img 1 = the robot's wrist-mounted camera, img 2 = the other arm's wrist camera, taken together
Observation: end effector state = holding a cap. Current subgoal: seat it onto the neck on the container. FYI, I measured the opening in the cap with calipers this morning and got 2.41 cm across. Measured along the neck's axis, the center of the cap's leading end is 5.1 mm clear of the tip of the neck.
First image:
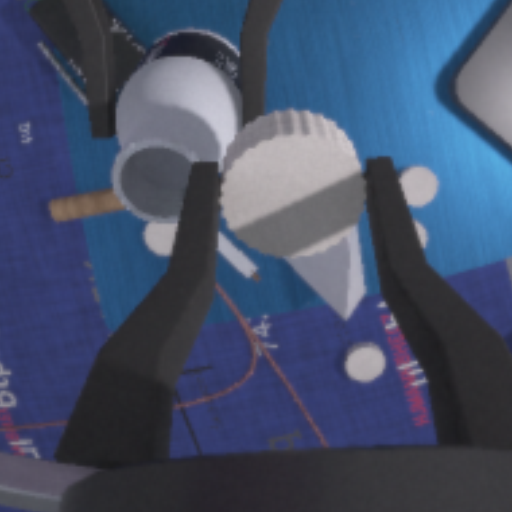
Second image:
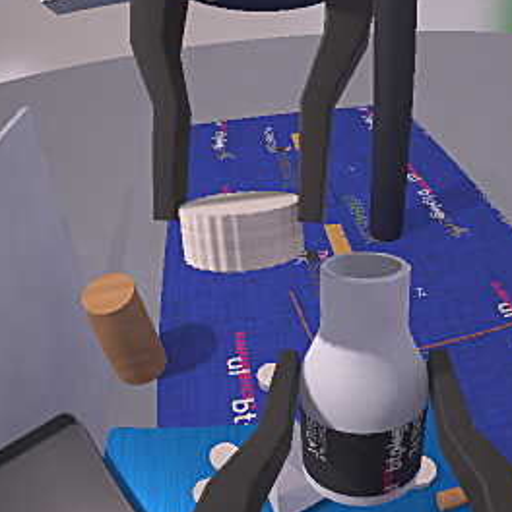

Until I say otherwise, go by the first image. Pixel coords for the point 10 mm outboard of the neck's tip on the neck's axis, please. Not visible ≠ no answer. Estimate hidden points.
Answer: [153, 205]
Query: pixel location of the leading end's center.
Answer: [289, 170]
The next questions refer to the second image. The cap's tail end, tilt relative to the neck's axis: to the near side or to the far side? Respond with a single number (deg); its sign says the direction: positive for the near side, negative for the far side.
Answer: 0
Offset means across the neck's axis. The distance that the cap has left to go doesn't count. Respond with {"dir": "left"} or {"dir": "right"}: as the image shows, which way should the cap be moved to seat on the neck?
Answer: {"dir": "right"}
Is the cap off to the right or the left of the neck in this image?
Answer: The left
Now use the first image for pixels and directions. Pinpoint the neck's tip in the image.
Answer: [160, 183]
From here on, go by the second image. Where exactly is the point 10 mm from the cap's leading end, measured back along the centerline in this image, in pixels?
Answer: [240, 211]
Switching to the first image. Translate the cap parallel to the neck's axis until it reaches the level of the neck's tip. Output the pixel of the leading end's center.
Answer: [289, 160]
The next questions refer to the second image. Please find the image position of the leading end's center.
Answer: [244, 251]
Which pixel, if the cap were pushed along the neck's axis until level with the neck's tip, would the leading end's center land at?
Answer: [245, 271]
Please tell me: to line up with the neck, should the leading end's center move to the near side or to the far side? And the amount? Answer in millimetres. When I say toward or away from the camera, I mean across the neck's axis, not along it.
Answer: 2.4 mm to the far side
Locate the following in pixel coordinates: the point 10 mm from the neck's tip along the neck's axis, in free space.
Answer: [365, 226]
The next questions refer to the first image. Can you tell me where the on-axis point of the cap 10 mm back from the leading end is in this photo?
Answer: [293, 193]
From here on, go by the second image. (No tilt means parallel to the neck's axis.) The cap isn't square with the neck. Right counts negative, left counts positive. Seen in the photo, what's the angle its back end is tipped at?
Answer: 2°
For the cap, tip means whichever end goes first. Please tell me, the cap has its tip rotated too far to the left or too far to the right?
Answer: Too far to the right.
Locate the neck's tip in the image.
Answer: [364, 265]
